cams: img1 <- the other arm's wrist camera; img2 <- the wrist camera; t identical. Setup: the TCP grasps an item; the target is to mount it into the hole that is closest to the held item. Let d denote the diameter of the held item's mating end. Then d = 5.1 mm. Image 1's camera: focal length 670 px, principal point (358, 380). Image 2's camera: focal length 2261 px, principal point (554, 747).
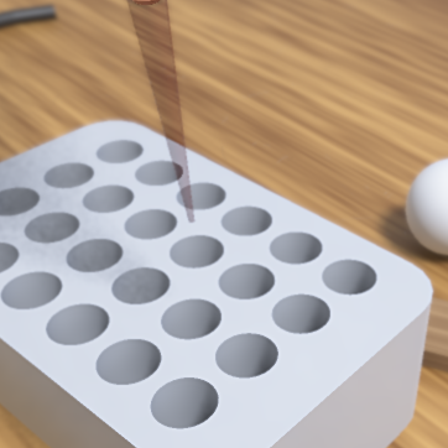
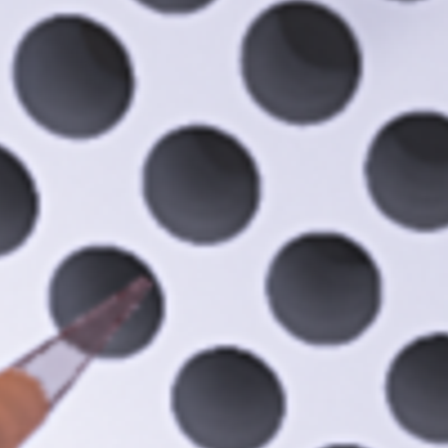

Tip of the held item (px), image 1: (191, 221)
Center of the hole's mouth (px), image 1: (191, 318)
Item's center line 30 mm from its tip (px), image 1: (157, 52)
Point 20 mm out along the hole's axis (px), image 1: (175, 237)
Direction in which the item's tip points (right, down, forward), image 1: [-0.04, 0.59, 0.81]
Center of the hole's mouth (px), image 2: (201, 185)
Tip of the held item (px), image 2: (145, 283)
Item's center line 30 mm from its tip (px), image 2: (46, 373)
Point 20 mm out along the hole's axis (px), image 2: (172, 228)
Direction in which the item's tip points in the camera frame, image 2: [0.10, -0.42, 0.90]
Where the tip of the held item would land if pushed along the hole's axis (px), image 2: (184, 224)
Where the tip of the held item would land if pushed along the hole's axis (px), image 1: (210, 325)
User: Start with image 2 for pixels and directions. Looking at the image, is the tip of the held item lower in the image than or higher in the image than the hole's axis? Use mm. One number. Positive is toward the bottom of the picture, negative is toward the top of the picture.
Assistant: +4
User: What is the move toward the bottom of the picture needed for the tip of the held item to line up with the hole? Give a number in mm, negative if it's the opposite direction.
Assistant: -4
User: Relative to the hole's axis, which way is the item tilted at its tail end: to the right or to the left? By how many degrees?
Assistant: Left, 6.0 deg
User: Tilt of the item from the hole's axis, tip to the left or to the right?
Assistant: Right
